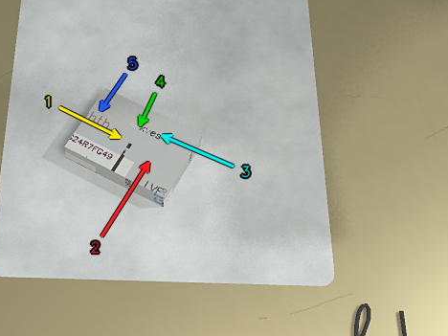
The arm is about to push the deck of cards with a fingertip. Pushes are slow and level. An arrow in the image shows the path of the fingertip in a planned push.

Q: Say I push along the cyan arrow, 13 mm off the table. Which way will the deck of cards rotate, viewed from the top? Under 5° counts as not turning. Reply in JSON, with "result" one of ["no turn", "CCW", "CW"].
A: {"result": "CCW"}

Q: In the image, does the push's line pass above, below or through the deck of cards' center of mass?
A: Above it

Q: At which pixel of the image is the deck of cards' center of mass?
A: (133, 146)

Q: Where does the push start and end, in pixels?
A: From (232, 166) to (162, 136)
